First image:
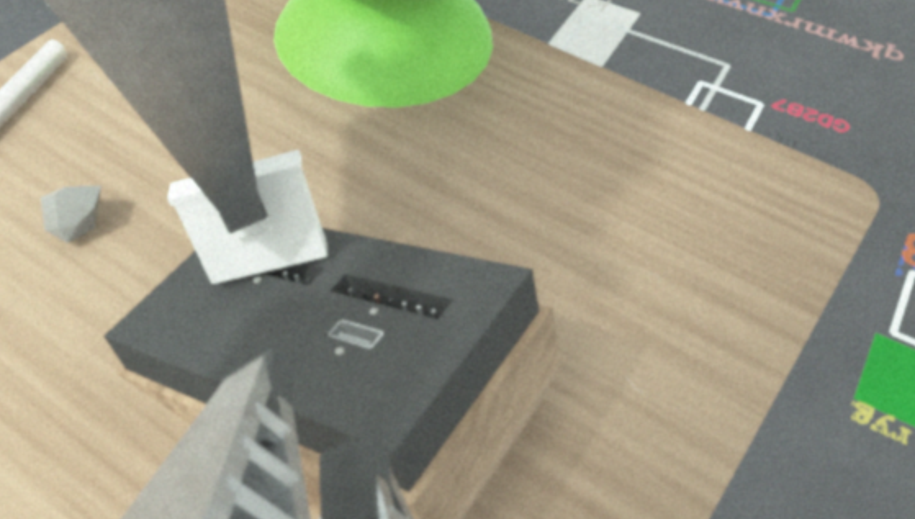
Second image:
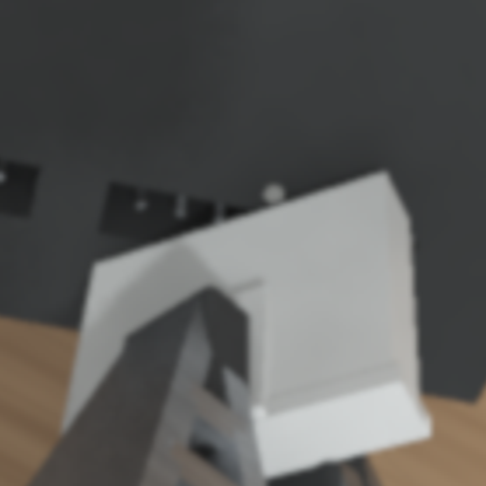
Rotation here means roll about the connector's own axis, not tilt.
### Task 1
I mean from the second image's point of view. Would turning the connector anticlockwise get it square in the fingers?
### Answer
yes
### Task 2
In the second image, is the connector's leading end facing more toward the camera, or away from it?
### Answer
away
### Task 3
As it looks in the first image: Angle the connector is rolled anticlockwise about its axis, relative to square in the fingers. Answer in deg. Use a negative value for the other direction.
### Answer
-15
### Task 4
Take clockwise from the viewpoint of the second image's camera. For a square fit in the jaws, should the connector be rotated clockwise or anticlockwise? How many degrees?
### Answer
anticlockwise, 15°
